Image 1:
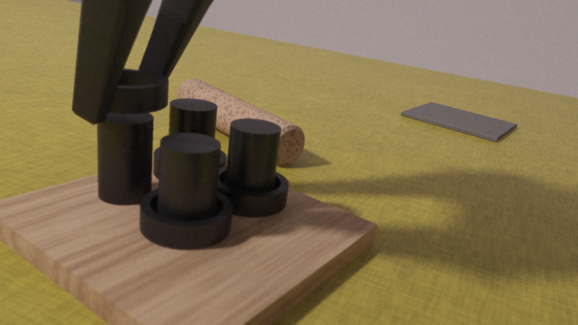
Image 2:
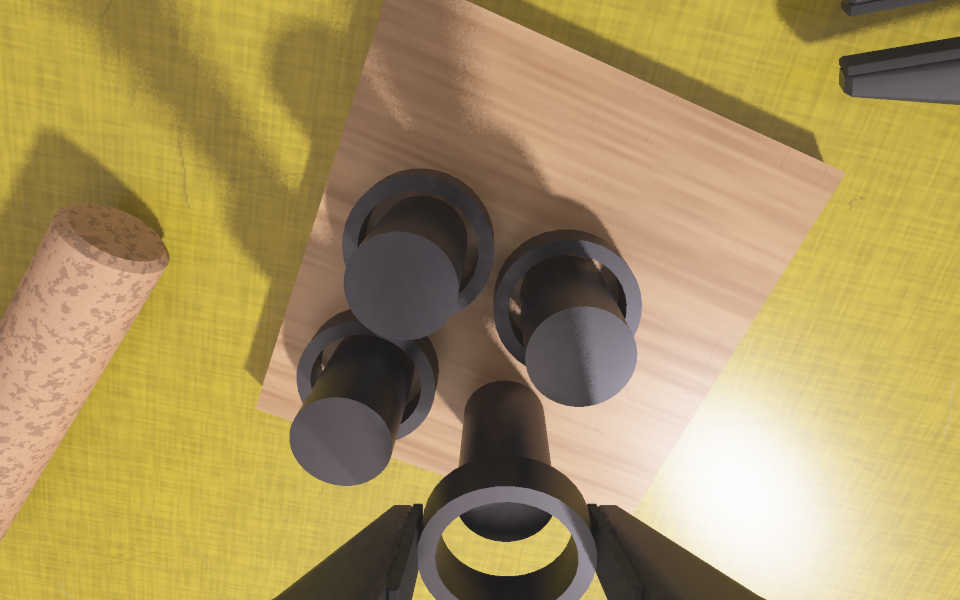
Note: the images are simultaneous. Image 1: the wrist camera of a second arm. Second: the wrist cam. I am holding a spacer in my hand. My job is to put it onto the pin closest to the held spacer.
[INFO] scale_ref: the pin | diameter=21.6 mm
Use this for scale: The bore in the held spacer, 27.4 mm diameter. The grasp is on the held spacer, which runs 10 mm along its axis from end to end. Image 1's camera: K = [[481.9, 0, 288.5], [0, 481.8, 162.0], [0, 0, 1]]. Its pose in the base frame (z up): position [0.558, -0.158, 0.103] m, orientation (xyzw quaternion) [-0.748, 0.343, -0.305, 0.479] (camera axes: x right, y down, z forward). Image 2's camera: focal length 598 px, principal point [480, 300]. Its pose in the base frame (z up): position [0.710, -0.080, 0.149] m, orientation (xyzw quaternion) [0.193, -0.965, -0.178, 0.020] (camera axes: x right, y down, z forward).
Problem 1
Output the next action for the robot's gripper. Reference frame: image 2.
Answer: It's lined up and straight, so guide it straight on.

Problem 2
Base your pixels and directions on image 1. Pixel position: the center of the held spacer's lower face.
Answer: [123, 101]

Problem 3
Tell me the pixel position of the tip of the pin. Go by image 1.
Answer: [125, 116]

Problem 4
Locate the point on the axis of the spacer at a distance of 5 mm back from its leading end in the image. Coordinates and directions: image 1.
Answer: [123, 89]

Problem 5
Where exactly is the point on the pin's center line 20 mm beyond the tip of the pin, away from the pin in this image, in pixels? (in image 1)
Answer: [126, 66]

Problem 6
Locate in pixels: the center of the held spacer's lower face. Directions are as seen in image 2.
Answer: [506, 524]

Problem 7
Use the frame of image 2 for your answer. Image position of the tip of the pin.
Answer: [505, 501]

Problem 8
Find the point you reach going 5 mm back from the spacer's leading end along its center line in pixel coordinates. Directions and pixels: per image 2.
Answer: [506, 542]

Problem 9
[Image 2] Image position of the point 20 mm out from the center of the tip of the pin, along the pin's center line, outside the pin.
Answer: [506, 574]

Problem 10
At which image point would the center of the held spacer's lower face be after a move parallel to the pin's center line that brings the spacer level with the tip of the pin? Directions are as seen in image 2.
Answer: [505, 506]

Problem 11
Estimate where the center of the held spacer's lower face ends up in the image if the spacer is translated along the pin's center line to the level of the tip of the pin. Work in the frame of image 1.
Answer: [123, 115]
